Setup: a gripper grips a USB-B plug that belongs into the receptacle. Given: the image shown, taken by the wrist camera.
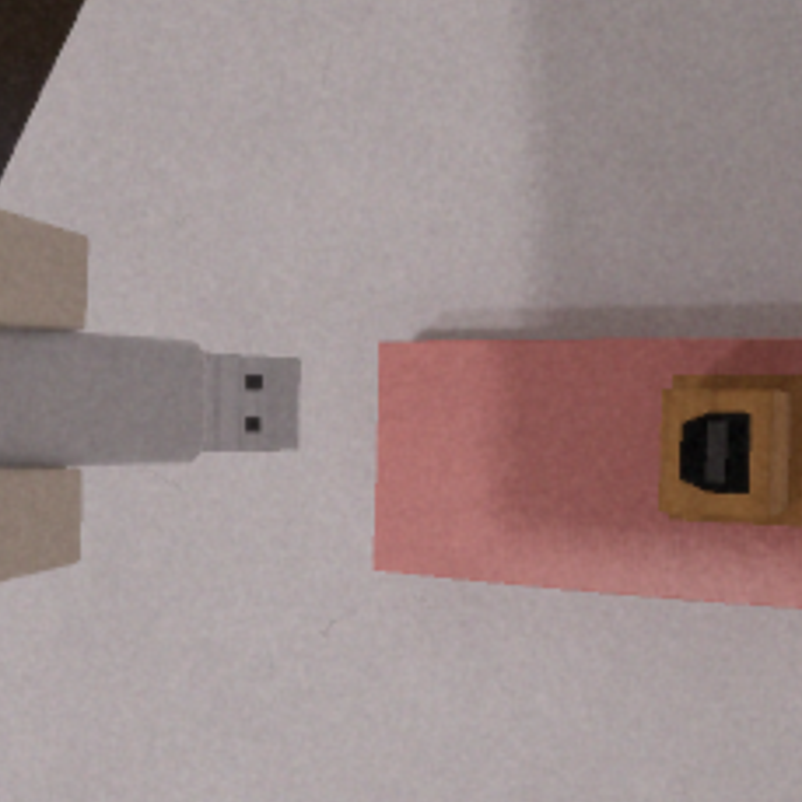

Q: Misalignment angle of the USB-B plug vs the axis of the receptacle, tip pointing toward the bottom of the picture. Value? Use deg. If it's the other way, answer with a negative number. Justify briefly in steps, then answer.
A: Tip at [273, 403]
20 mm back along its center line: [86, 399]
If it were straight, that would be at [123, 400]
The difference has a component of 2.6 px toward the top of the picture
At about 13.01 px/mm, that's 2.6 / 13.01 = 0.2 mm
Its rear end leans asin(0.2 / 20) = 1° that way, so its tip points toward the bottom of the picture
=> 1
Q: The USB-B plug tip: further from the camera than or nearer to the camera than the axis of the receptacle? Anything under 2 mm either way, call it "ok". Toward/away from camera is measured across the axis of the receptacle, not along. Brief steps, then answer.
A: Tip at [273, 403], receptacle at [714, 452]
Gap along the axis ≈ 39.8 mm
Pushed straight in, it lands at [461, 408]
Its miss has a component of 253.5 px further from the camera
Scale that way ≈ 8.28 px/mm
Offset = 253.5 / 8.28 = 30.6 mm
=> Further
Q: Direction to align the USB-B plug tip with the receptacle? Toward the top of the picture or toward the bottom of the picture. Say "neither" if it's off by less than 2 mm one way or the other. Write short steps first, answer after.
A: Tip at [273, 403], receptacle at [714, 452]
Gap along the axis ≈ 39.8 mm
Pushed straight in, it lands at [461, 408]
Its miss has a component of 51.2 px toward the top of the picture
Scale that way ≈ 8.92 px/mm
Offset = 51.2 / 8.92 = 5.7 mm
=> Down
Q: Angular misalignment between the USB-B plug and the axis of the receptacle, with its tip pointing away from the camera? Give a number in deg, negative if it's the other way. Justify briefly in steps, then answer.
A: Tip at [273, 403]
20 mm back along its center line: [86, 399]
If it were straight, that would be at [123, 400]
The difference has a component of 41.3 px further from the camera
At about 9.59 px/mm, that's 41.3 / 9.59 = 4.3 mm
Its rear end leans asin(4.3 / 20) = 12° that way, so its tip points nearer to the camera
=> -12
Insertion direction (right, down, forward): [0.63, 0.03, 0.78]
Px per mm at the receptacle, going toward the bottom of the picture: 9.4
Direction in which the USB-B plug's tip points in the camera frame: [0.78, 0.03, 0.62]
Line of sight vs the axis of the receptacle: 12°
